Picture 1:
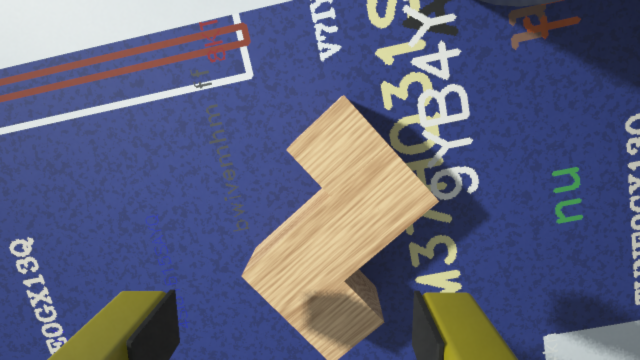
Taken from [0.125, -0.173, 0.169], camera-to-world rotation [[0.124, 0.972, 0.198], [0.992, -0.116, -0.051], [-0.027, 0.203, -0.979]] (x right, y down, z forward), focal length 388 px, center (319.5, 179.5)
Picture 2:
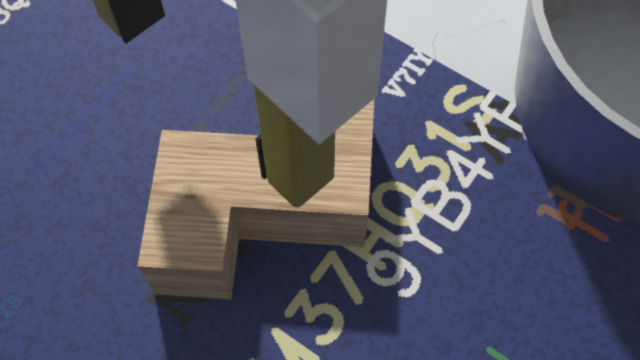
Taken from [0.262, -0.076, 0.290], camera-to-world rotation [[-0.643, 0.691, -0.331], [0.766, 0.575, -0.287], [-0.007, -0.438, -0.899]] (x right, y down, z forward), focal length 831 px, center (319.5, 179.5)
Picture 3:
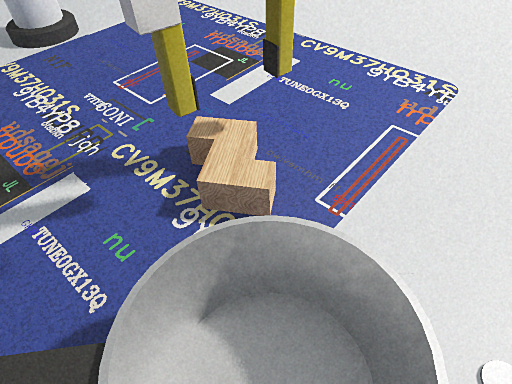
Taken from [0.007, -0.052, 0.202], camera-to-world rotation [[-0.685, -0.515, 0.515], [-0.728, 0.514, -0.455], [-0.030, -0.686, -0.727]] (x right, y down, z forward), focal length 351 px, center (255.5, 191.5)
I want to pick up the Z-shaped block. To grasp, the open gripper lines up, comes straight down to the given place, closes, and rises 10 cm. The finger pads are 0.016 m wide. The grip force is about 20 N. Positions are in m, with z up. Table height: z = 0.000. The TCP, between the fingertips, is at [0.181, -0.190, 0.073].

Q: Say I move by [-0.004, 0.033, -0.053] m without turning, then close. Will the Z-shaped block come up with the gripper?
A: No.

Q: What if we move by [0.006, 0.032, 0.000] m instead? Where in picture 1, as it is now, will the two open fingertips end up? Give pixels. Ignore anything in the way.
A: [295, 323] and [533, 325]

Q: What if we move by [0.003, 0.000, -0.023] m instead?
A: [206, 285] and [398, 286]
